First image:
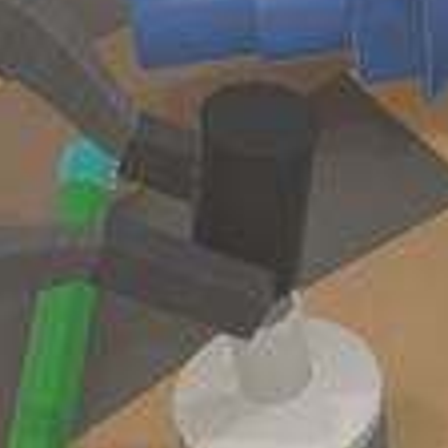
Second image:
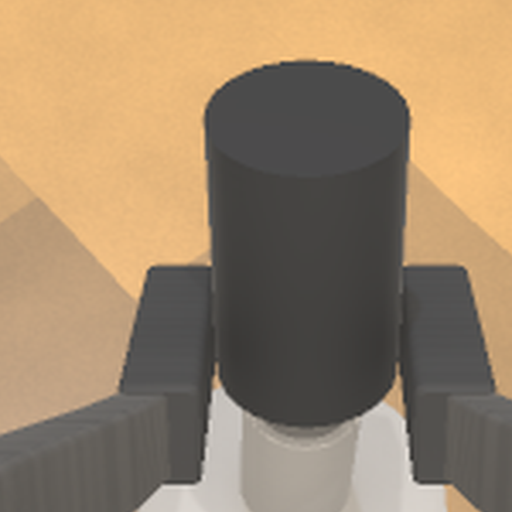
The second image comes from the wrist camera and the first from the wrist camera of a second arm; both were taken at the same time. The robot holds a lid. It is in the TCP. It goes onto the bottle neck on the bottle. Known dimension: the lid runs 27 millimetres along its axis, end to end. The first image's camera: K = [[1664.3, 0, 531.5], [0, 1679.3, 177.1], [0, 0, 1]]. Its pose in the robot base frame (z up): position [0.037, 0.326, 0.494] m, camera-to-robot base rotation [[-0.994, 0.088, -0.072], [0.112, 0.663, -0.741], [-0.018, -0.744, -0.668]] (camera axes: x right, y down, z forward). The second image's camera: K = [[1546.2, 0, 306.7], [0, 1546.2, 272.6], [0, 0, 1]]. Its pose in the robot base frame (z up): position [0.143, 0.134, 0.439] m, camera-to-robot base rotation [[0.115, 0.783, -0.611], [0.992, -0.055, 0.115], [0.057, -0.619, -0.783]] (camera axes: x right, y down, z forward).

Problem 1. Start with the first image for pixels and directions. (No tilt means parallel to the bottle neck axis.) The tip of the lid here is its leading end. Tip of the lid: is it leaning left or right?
Left.
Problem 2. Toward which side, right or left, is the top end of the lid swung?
right
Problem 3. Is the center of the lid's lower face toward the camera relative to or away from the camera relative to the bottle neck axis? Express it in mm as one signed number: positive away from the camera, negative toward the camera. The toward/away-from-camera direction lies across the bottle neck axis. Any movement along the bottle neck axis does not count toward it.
0.5
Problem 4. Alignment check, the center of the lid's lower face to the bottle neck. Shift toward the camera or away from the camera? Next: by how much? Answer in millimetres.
0.5 mm toward
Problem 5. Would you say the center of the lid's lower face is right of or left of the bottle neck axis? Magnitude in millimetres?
1.5 mm left
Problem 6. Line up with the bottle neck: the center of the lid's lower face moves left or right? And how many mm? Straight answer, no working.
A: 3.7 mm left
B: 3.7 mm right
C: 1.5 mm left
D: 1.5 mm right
D
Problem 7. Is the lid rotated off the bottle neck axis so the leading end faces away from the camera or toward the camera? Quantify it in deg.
0°
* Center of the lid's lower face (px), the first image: [244, 267]
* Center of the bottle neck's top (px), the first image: [262, 304]
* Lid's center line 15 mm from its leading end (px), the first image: [253, 188]
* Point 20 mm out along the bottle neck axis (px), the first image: [244, 205]
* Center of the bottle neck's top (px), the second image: [303, 397]
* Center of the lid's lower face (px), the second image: [307, 365]
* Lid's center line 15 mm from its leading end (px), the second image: [307, 236]
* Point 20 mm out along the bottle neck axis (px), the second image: [316, 267]
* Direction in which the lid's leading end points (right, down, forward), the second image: [0.00, 0.77, 0.64]
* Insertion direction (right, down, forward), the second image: [-0.06, 0.62, 0.78]
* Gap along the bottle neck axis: 7.7 mm
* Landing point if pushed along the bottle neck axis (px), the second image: [302, 411]
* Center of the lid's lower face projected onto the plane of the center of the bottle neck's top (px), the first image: [251, 303]
